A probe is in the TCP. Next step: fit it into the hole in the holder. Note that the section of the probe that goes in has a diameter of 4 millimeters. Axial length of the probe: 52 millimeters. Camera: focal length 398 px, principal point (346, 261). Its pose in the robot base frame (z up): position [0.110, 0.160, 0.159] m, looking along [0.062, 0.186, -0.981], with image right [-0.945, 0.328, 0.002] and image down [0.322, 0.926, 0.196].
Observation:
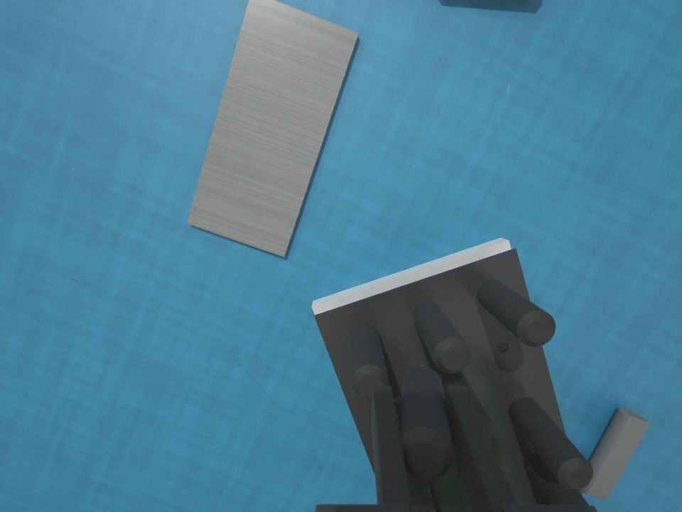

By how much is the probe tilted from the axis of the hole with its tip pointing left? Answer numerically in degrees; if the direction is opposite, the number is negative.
-10
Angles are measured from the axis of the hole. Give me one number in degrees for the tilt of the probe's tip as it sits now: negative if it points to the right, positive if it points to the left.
-10°
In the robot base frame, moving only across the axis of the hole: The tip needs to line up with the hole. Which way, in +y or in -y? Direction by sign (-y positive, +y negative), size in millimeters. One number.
-17.8
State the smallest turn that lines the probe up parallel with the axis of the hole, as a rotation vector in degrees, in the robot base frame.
[-9, -7, 0]
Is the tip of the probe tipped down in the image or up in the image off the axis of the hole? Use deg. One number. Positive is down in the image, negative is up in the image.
6
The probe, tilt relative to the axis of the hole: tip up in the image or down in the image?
Down
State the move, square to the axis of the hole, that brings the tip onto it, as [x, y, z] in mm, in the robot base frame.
[-33.1, 17.8, 0.0]
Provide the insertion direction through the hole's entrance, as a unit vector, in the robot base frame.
[0.00, 0.00, -1.00]
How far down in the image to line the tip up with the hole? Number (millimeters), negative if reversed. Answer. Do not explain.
5.9
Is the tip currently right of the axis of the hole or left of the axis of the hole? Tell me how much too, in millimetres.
37.1 mm left
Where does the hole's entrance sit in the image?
(502, 347)
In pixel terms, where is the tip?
(421, 365)
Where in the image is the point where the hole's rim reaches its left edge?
(497, 347)
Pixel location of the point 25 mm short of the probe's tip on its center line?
(422, 399)
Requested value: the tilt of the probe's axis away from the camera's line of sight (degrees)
19
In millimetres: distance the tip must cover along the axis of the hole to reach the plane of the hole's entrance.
28.0 mm
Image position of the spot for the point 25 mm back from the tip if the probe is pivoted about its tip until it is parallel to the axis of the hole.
(439, 410)
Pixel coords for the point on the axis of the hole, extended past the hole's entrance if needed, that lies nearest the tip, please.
(536, 383)
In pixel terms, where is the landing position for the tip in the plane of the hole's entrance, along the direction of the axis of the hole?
(408, 333)
